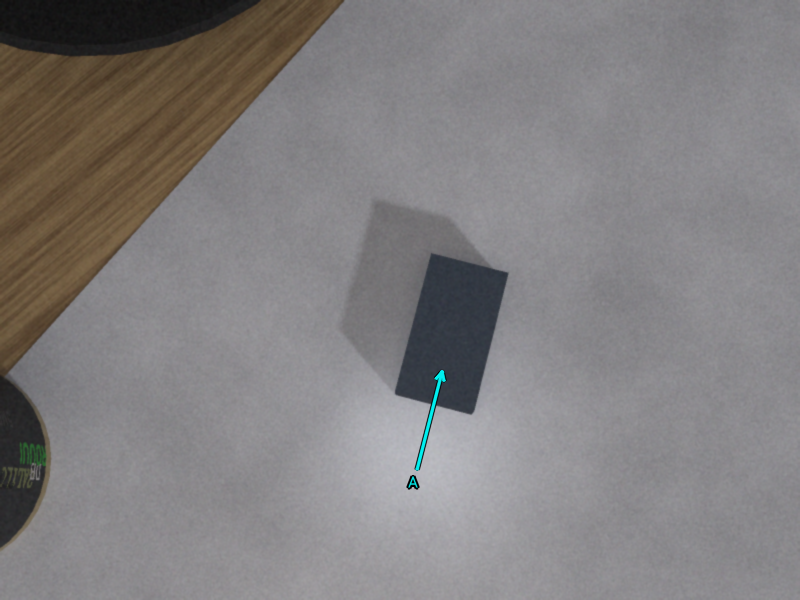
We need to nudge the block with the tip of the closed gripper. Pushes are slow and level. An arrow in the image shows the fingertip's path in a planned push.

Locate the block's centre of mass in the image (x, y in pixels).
(451, 334)
